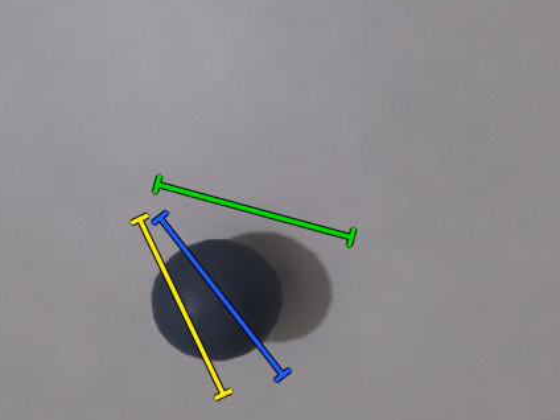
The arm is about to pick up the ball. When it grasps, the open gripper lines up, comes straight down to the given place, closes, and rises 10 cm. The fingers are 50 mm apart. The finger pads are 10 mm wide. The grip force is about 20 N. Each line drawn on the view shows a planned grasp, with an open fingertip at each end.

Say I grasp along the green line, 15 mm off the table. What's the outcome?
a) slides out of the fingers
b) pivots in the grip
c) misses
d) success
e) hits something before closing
c
